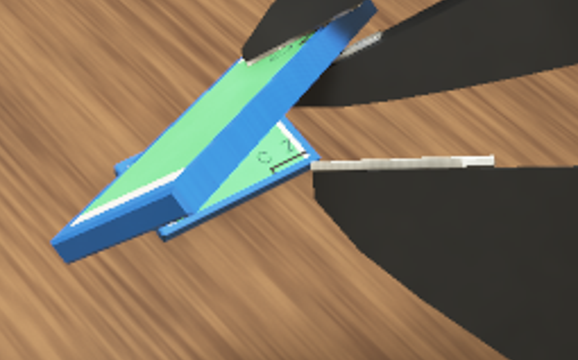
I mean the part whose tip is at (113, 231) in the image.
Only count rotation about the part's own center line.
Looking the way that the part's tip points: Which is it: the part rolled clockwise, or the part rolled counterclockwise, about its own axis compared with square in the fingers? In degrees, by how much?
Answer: Clockwise, 2°
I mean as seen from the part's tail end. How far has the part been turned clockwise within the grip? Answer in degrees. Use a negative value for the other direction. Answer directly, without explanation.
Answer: +2
